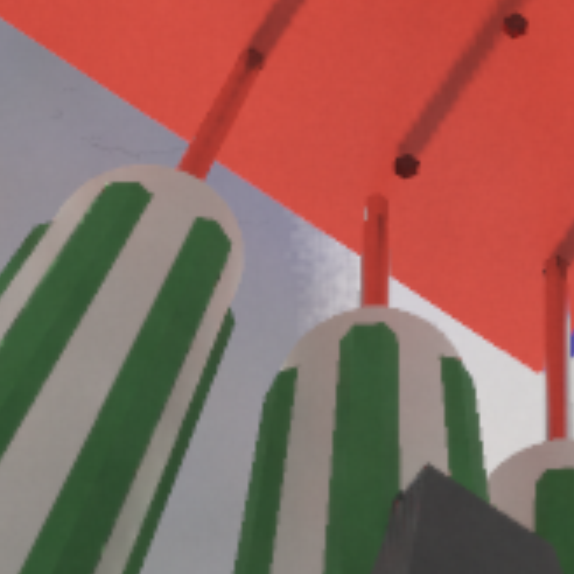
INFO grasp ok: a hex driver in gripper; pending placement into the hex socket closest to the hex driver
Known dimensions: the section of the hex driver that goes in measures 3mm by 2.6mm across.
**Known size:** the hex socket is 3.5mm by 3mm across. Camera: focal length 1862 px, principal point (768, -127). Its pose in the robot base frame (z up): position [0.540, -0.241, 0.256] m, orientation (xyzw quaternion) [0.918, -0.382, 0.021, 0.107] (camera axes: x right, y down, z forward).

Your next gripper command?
Swing the hex driver's tail end 3.3° to the left and 6.0° further from the camera, pivoting on its leading end. Move the hex driver 3 mm to the right and 4 mm nearer to the camera. Then guide it straight in.
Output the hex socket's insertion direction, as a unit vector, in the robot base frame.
[0.00, 0.00, -1.00]
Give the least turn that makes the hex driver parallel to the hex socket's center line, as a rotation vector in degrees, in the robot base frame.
[0, -7, 0]
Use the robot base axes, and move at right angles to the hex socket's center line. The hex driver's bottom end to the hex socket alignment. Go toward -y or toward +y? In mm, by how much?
0 mm
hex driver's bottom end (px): (376, 204)
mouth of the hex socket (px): (406, 166)
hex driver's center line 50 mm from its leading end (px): (373, 343)
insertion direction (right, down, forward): [-0.12, -0.18, 0.98]
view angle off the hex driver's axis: 15.1°
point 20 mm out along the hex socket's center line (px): (394, 226)
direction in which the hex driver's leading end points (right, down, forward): [-0.20, -0.09, 0.98]
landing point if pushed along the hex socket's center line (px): (378, 196)
